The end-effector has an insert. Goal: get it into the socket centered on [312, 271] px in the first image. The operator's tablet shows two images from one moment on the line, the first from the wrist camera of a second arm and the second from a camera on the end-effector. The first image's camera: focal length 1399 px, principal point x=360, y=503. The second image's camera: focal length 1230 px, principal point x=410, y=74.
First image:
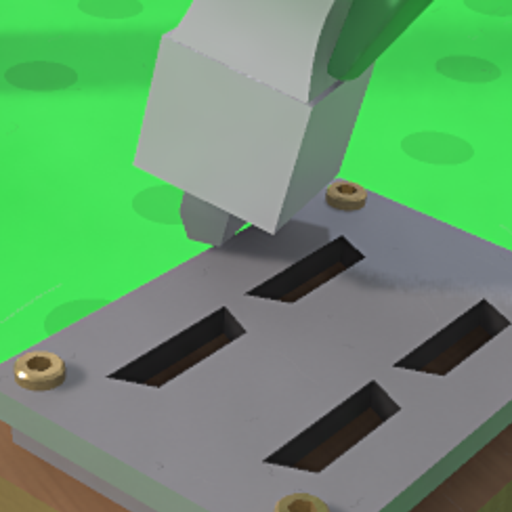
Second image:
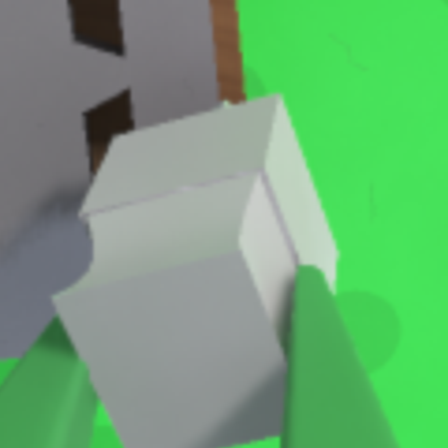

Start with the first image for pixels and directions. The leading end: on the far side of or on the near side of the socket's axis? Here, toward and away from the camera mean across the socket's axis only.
far side
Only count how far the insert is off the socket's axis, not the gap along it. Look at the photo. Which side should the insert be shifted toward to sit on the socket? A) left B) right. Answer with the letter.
B
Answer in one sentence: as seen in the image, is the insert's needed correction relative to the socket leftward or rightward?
Its needed correction is rightward.
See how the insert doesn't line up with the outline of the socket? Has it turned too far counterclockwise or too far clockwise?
counterclockwise
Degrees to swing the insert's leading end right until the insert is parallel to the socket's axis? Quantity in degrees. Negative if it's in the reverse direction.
12
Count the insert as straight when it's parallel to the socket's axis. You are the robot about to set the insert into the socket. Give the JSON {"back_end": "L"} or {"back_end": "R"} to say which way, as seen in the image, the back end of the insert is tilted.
{"back_end": "R"}
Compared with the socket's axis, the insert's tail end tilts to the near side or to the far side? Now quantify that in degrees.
near side, 1°
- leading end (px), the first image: x=224, y=225
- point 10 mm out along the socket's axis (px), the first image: x=317, y=208
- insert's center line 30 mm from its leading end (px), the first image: x=278, y=33
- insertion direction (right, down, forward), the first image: [-0.09, 0.76, 0.64]
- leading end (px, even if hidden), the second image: x=237, y=160
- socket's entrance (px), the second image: x=115, y=171
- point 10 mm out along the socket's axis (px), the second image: x=111, y=201
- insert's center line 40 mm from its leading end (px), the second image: x=191, y=341
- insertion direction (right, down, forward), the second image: [-0.18, -0.30, 0.94]
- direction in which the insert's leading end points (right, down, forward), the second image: [-0.01, -0.41, 0.91]
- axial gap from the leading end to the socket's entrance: 0.9 mm
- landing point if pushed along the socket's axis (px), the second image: x=237, y=157
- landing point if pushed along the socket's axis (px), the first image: x=224, y=231
